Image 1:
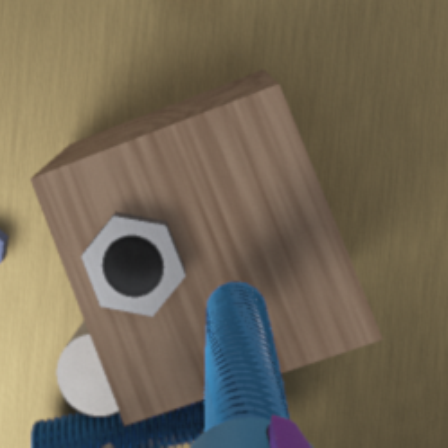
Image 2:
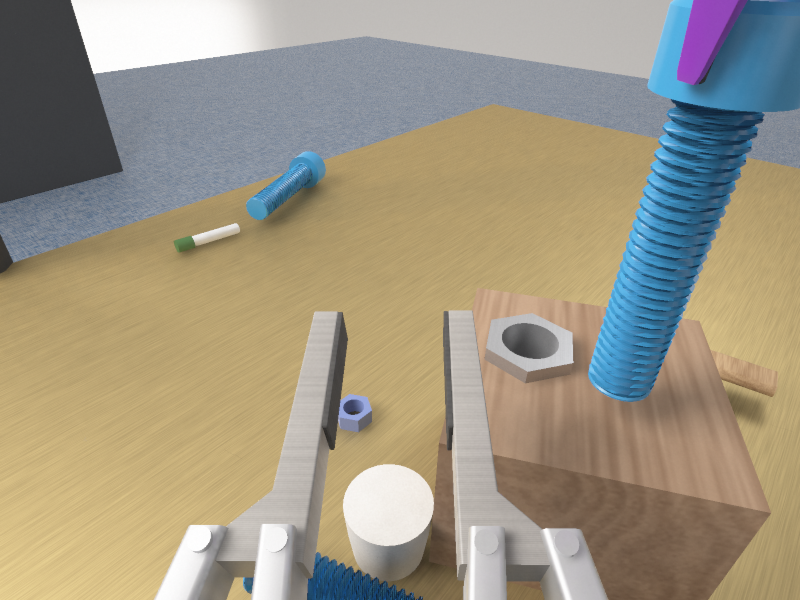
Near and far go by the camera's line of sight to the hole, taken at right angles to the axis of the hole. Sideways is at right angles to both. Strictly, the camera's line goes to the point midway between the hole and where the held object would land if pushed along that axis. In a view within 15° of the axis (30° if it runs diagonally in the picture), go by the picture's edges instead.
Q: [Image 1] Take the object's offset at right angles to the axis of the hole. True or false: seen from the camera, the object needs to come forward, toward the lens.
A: True
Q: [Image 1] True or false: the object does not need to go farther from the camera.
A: True
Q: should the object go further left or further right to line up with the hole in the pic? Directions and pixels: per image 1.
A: further left
